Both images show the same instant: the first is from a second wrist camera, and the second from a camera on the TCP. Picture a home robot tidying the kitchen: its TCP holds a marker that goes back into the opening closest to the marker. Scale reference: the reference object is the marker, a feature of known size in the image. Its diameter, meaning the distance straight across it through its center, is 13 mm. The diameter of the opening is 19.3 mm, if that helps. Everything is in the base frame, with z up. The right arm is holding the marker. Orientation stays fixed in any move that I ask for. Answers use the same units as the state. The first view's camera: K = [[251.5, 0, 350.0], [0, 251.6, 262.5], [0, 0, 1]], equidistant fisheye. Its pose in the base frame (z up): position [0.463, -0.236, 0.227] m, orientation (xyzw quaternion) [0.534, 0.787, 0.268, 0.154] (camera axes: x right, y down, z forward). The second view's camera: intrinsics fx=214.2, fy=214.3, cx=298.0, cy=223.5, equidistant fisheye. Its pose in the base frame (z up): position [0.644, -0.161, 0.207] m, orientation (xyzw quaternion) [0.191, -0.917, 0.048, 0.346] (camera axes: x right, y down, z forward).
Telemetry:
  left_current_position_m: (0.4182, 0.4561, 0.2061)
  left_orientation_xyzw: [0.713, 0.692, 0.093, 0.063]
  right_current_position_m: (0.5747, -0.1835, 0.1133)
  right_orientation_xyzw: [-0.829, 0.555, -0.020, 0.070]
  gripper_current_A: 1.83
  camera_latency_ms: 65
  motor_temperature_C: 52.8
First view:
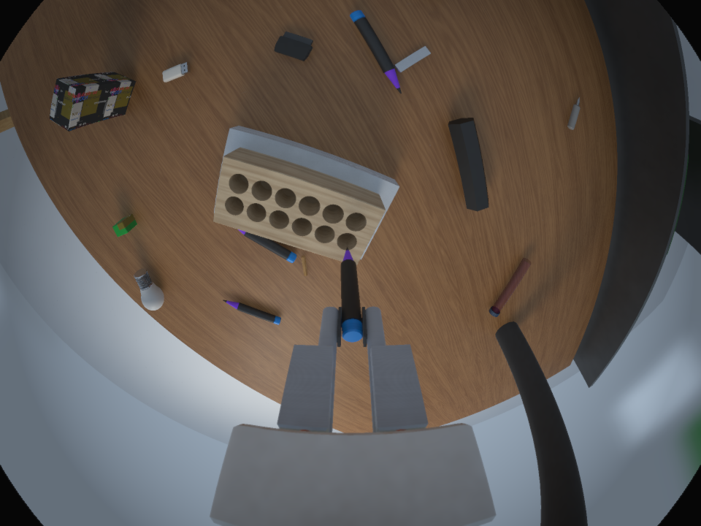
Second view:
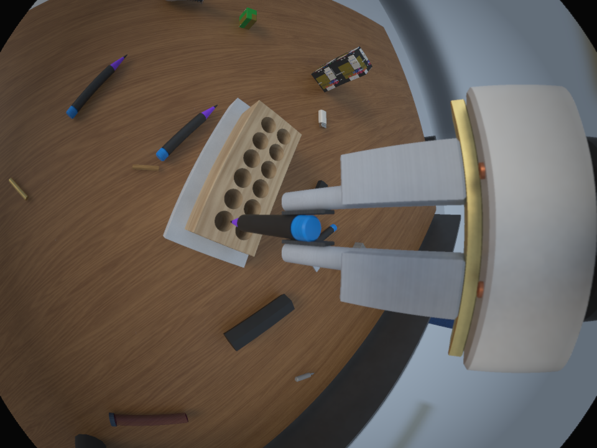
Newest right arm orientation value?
[-0.829, 0.555, -0.020, 0.070]

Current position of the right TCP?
(0.5747, -0.1835, 0.1133)

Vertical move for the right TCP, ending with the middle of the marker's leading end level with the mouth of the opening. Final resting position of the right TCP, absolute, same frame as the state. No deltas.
(0.5747, -0.1835, 0.1004)
